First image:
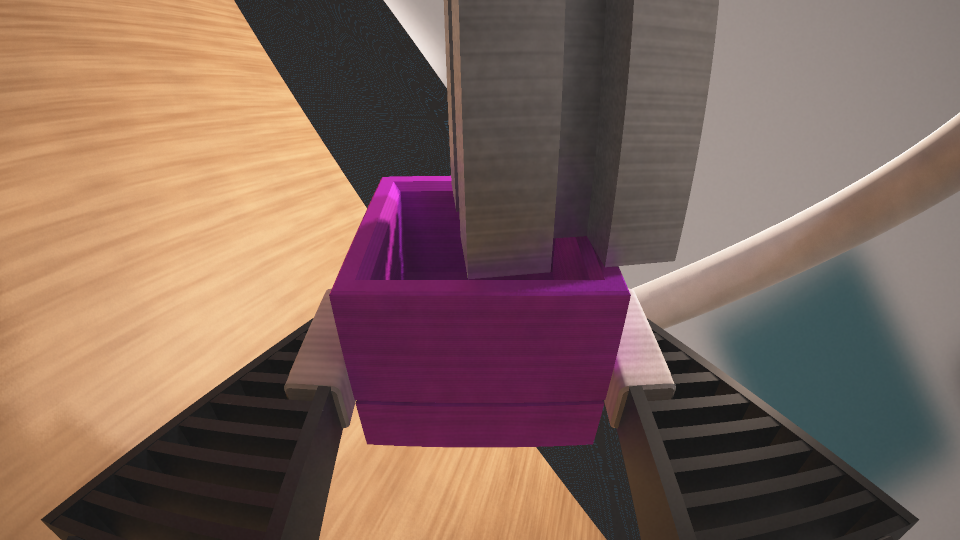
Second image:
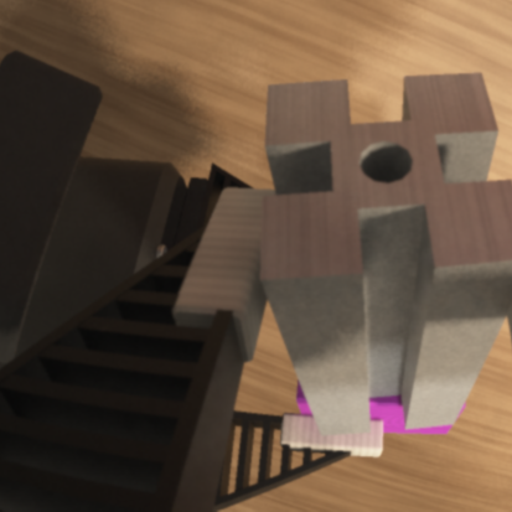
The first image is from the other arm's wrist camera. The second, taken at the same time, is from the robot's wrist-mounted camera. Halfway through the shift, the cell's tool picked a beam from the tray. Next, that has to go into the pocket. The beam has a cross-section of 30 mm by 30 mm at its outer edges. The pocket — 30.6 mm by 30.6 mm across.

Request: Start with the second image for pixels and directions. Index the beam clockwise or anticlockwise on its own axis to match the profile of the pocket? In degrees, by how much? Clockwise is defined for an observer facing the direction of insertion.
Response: 7 degrees clockwise

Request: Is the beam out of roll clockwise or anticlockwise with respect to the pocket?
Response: Anticlockwise

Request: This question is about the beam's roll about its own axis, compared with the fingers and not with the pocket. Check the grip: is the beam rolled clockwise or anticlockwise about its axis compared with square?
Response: Anticlockwise

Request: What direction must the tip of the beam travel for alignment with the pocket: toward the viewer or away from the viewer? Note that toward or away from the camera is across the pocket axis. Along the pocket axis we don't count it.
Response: Away

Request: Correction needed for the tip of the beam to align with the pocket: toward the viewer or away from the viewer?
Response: Away

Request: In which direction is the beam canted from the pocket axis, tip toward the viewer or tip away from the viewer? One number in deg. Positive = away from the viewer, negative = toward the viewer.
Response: -1

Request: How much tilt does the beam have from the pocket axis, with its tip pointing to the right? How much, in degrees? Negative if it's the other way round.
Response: 2

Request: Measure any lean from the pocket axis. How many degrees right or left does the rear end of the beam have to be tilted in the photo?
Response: 2° right.
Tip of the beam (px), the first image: (551, 216)
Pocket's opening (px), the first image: (479, 220)
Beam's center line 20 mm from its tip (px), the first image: (558, 95)
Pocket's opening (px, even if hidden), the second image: (383, 326)
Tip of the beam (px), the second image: (381, 369)
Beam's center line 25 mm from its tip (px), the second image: (382, 329)
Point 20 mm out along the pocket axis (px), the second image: (387, 292)
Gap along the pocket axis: 0.9 mm
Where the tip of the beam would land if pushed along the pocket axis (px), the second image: (381, 370)
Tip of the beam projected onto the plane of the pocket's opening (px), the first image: (550, 221)
